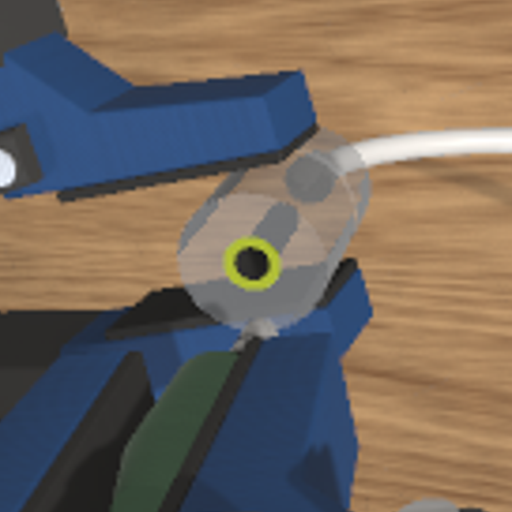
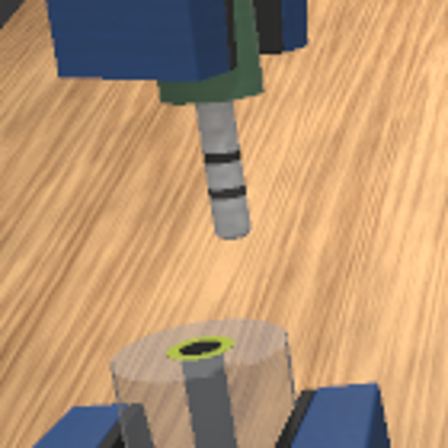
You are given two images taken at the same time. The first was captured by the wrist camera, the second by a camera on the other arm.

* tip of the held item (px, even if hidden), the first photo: [262, 331]
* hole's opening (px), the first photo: [252, 263]
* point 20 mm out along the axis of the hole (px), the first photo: [196, 345]
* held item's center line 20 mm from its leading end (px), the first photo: [203, 428]
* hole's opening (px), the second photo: [200, 348]
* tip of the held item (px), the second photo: [234, 236]
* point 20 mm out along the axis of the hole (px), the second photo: [169, 150]
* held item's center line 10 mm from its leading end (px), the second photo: [219, 137]
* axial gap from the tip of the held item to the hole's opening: 10.5 mm
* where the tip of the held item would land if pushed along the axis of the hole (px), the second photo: [248, 335]
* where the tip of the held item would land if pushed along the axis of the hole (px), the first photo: [287, 289]
